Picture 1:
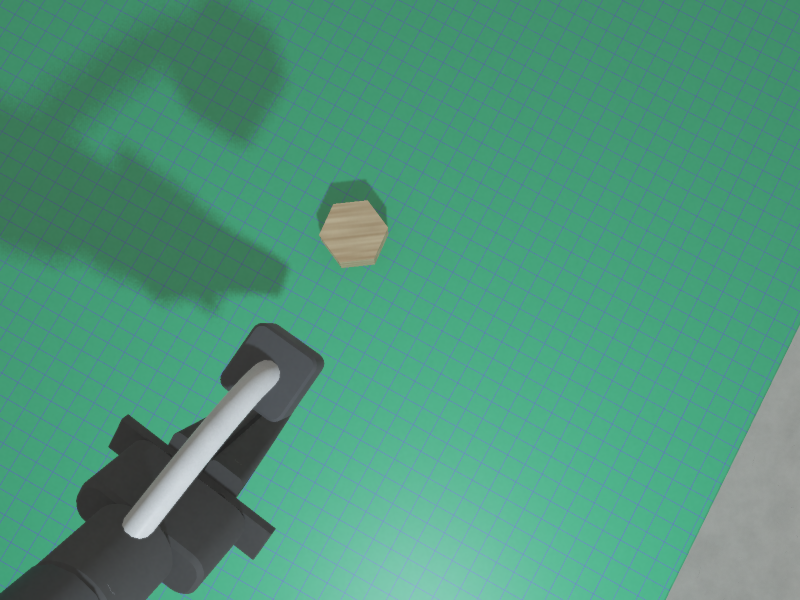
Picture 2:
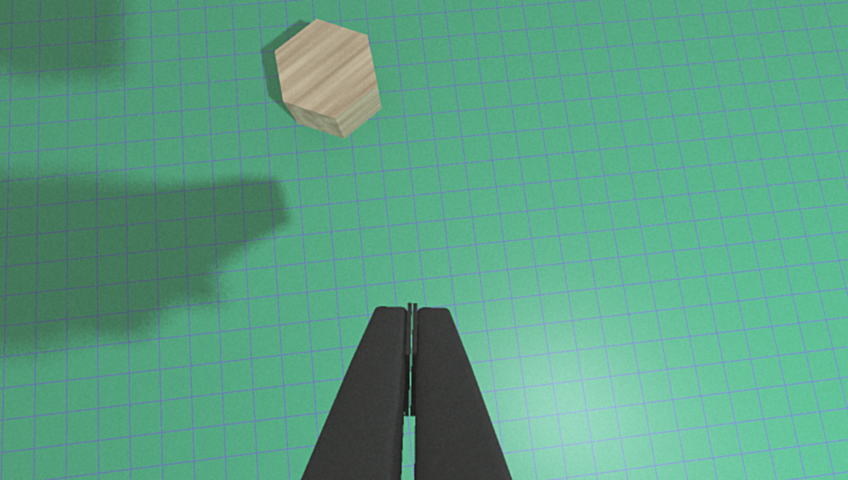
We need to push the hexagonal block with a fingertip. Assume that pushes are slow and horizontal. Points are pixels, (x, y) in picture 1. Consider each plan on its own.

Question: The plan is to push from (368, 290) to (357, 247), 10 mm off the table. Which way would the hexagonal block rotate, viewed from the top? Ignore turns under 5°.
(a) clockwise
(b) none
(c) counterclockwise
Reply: b

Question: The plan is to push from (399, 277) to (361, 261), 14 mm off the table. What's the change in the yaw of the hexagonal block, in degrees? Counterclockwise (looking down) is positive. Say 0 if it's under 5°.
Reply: -19

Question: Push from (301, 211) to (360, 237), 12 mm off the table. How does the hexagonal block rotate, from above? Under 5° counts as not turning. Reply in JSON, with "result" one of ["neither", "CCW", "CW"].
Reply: {"result": "neither"}

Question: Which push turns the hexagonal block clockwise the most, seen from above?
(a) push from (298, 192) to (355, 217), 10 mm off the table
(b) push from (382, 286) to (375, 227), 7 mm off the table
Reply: (a)

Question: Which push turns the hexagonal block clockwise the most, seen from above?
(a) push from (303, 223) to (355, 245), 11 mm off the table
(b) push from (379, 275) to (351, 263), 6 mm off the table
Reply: (b)
